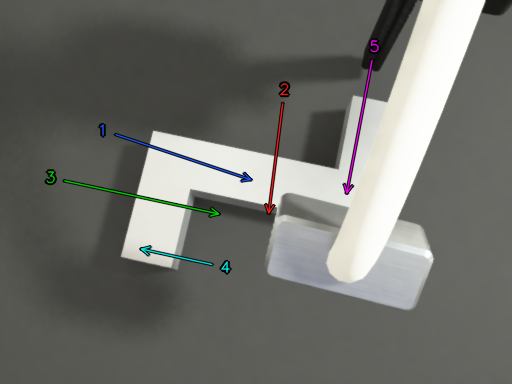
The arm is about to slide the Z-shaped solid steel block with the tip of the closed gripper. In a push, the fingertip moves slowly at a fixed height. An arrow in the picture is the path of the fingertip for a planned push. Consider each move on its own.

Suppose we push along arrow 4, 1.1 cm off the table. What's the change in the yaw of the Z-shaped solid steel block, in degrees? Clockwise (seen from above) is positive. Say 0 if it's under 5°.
11

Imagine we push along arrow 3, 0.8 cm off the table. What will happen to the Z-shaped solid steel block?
It slides, and turns counterclockwise by about 10° (seen from above).

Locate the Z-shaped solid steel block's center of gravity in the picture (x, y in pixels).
[264, 183]
